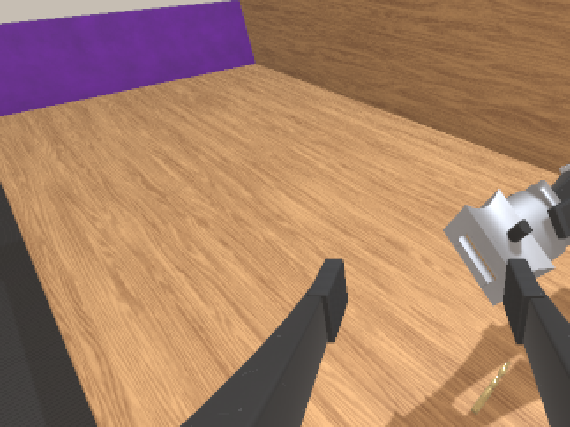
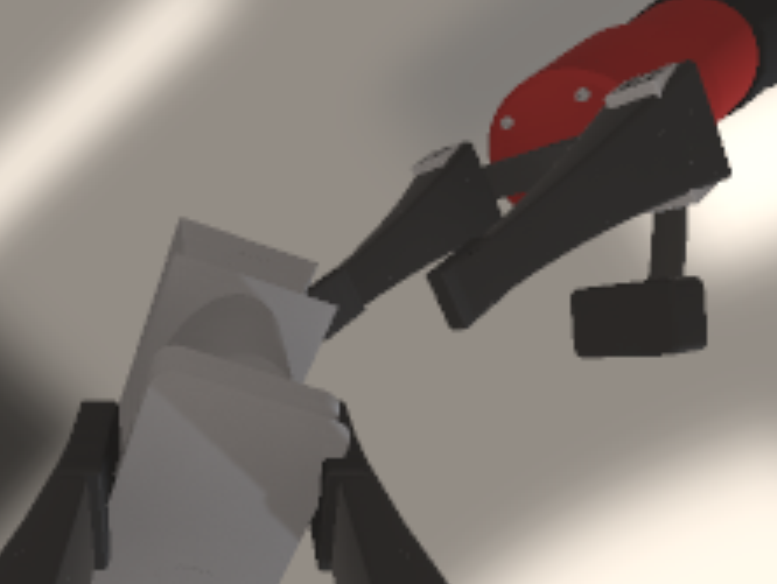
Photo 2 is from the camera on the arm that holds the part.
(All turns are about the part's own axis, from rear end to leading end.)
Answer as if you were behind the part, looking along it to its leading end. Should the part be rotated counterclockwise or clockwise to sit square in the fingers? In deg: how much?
Counterclockwise, 19°

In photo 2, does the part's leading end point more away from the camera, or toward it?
Away

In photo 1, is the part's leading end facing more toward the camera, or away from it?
Toward
